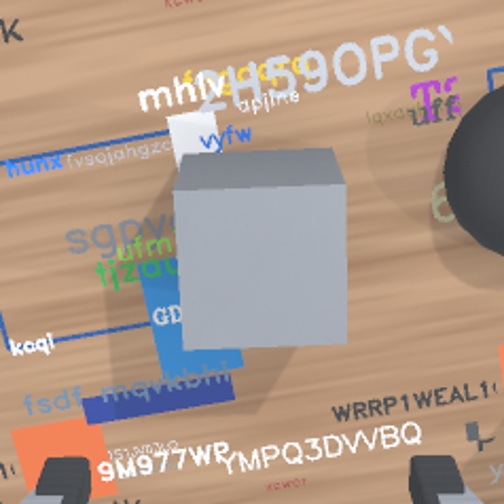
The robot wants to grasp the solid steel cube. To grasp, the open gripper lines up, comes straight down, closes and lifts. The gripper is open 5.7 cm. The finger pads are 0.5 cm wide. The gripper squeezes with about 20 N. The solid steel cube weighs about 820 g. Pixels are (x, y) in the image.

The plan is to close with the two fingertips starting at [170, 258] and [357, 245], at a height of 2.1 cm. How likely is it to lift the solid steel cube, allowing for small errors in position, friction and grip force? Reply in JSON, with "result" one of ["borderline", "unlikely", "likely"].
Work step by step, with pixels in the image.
Way in: clear.
The fingers overlap it by 2.6 cm from their tips.
Width at the pads: 4.7 cm
Once gripped, the pads press on it head-on.
Weight: about 820 g
Center of mass: [261, 244], 0.4 cm horizontally from the middle of where it's gripped
The pads can hold that.
Answer: {"result": "likely"}
